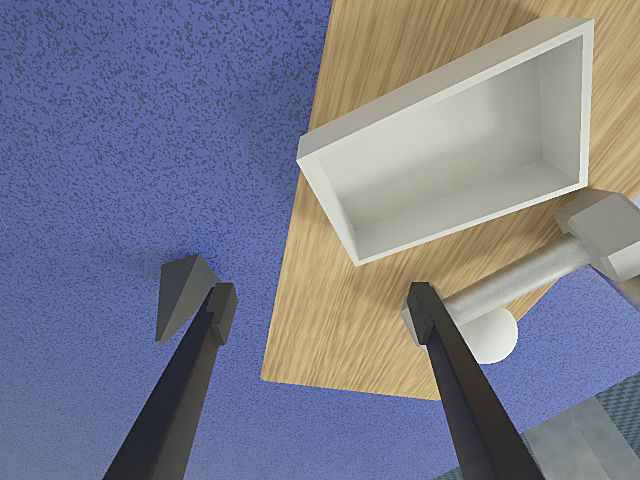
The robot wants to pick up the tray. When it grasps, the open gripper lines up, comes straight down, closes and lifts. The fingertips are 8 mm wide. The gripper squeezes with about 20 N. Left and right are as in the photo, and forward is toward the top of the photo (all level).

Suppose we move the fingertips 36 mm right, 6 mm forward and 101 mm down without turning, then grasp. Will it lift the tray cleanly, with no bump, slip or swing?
No

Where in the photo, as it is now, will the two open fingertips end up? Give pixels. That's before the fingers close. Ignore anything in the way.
[329, 164] and [431, 164]
